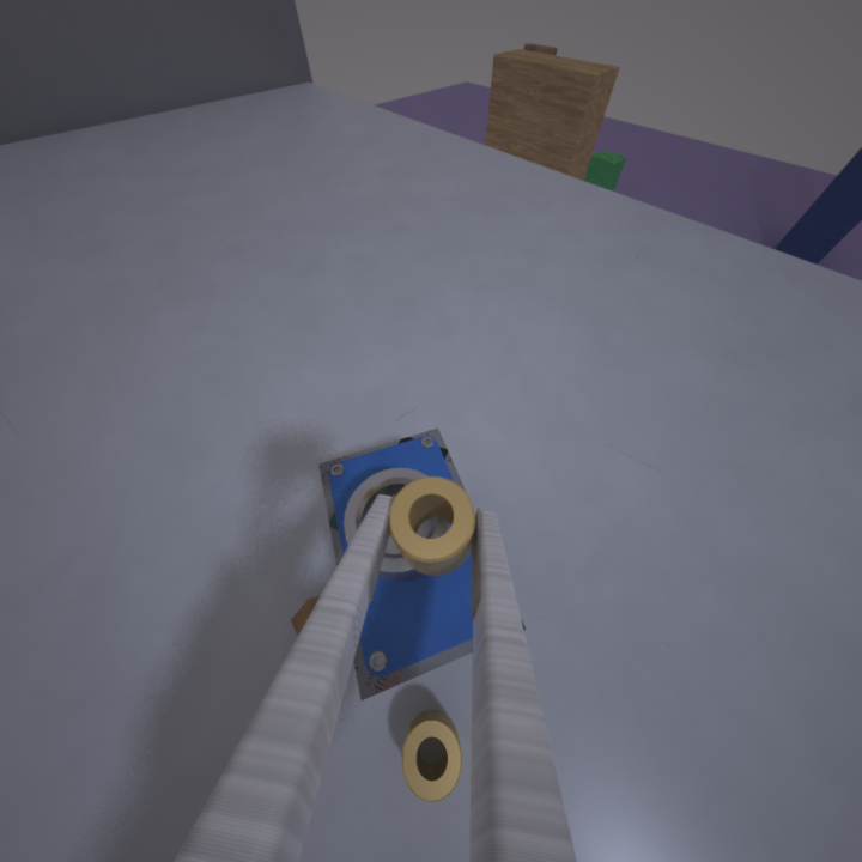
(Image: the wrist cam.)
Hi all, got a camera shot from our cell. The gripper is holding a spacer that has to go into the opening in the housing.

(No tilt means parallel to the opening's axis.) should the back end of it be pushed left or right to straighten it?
right
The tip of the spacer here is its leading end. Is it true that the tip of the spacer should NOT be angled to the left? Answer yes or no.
no
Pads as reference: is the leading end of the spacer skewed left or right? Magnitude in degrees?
7° right
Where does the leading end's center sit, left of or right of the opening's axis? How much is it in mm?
14 mm right
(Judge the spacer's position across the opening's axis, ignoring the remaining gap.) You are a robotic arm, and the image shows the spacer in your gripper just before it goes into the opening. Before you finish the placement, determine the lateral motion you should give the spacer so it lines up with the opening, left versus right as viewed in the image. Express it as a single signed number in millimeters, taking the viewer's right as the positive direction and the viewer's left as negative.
-14 mm
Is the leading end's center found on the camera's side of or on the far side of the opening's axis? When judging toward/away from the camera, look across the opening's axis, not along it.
Camera's side
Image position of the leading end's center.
(435, 536)
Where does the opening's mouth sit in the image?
(396, 515)
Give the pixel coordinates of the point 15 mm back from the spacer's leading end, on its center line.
(433, 524)
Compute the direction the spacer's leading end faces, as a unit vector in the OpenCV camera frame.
[0.07, 0.55, 0.83]
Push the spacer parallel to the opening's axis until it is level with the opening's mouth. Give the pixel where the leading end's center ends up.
(435, 537)
